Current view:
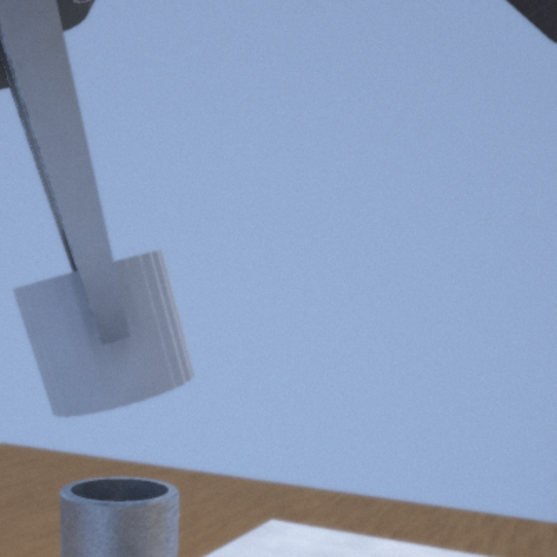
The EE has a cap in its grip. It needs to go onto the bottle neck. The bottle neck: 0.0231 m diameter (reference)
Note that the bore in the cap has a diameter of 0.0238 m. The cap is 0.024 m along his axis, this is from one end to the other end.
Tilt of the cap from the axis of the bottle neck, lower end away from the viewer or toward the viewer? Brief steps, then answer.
If it were straight, the cap would be seen about 84° from end-on
It's seen about 81° from end-on
Its top leans 84 - 81 = 3° toward the viewer, so its lower end points away from the viewer
So: Away
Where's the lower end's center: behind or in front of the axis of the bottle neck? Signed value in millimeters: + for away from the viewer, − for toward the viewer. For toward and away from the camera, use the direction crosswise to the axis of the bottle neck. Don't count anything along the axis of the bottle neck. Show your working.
Lower end at (124, 393), bottle neck at (120, 489)
Gap along the axis ≈ 18.5 mm
Pushed straight on, it lands at (123, 487)
Its miss has a component of 1.9 px away from the viewer
Scale that way ≈ 1.19 px/mm
Offset = 1.9 / 1.19 = 1.6 mm
So: 1.6
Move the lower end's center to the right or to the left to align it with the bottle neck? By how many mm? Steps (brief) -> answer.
Lower end at (124, 393), bottle neck at (120, 489)
Gap along the axis ≈ 18.5 mm
Pushed straight on, it lands at (123, 487)
Its miss has a component of 3.5 px to the right
Scale that way ≈ 5.15 px/mm
Offset = 3.5 / 5.15 = 0.7 mm
So: 0.7 mm left
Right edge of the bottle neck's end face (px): (176, 489)
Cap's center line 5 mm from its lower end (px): (116, 368)
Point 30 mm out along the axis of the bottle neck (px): (120, 332)
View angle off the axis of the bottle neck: 77°
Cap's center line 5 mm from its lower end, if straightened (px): (124, 367)
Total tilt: 17°
